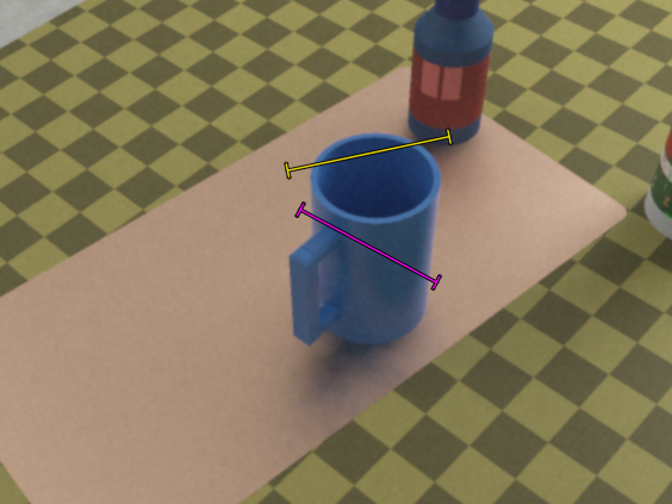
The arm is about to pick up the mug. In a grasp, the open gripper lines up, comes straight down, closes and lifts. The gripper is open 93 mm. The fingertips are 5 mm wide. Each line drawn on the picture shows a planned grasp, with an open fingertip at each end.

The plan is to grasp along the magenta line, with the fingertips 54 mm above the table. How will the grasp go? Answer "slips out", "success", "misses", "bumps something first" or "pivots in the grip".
success
